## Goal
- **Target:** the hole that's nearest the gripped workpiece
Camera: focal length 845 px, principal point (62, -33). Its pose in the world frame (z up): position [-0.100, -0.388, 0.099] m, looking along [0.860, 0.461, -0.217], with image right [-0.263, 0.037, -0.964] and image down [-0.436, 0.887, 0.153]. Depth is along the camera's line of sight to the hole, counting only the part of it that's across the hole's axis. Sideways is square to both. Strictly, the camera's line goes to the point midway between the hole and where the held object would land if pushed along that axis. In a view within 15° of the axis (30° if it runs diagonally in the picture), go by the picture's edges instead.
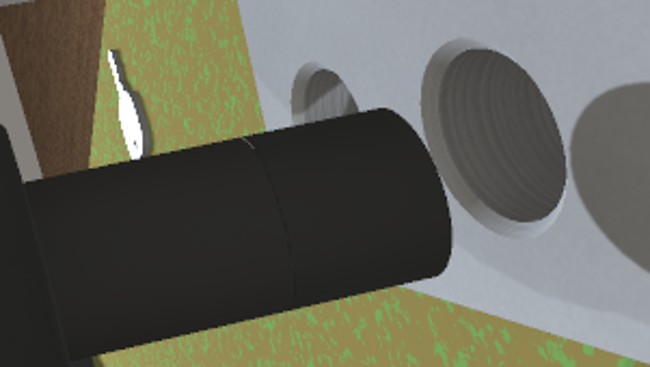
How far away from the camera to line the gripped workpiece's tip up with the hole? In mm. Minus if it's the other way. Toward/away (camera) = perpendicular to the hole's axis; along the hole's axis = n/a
1.0

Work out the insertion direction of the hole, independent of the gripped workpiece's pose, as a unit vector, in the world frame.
[0.00, 0.00, -1.00]

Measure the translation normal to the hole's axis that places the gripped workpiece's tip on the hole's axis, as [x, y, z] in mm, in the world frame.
[3.3, -1.8, 0.0]

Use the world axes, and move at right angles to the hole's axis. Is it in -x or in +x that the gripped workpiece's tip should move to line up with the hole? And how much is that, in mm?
+x, 3.3 mm

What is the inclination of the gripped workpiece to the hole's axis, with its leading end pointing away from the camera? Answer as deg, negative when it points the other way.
-7

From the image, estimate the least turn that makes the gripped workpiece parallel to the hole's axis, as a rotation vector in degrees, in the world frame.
[4, -5, 0]

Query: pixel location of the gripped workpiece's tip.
(406, 189)

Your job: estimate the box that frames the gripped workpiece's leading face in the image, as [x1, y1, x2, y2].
[365, 107, 455, 276]

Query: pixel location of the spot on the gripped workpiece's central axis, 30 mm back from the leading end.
(140, 248)

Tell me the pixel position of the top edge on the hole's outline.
(453, 53)

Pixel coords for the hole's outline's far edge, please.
(436, 149)

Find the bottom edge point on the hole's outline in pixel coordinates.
(519, 225)

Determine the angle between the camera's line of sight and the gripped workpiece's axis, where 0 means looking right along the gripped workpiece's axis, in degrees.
66°

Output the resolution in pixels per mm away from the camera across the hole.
5.5

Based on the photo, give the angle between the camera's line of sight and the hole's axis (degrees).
54°

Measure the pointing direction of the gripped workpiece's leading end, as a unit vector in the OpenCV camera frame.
[0.98, -0.18, 0.10]

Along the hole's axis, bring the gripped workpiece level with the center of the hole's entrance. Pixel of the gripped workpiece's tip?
(502, 166)

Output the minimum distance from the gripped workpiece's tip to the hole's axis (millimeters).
3.7 mm
